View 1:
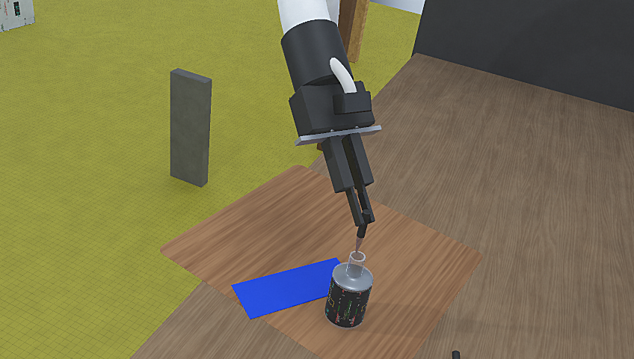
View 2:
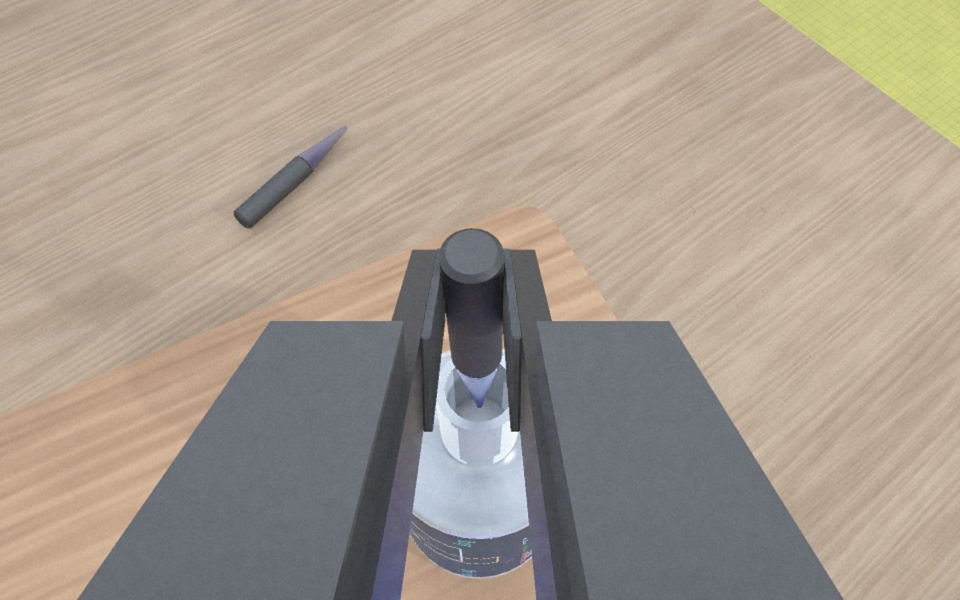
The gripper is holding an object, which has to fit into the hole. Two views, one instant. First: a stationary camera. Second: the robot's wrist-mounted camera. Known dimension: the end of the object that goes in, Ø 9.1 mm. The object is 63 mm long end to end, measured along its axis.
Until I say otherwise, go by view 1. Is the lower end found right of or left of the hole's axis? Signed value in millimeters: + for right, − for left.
-2.9
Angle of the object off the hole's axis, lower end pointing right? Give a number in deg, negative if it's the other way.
-1
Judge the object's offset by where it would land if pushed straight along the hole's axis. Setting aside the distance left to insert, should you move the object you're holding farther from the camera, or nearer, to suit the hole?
Nearer
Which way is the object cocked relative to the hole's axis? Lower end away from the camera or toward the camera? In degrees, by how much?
toward, 1°
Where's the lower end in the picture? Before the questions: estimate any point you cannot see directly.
[356, 252]
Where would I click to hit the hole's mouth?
[357, 256]
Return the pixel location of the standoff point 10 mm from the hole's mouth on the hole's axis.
[359, 249]
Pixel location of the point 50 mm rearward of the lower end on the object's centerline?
[364, 219]
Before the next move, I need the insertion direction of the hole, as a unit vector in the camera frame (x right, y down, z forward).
[-0.14, 0.83, 0.53]
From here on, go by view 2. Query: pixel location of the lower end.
[479, 404]
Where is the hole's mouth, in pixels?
[479, 389]
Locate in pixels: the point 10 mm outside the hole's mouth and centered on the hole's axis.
[479, 371]
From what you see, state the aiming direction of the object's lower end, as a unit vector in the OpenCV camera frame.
[0.01, 0.48, 0.88]
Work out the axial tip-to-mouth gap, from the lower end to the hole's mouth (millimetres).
1.8 mm
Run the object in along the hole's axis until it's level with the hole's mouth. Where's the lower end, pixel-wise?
[479, 407]
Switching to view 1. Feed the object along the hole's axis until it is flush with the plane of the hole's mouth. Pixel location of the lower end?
[355, 253]
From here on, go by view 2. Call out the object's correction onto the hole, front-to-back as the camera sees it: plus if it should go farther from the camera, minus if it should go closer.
+4.3 mm
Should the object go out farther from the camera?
Yes
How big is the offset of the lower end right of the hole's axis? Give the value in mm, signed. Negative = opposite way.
0.0
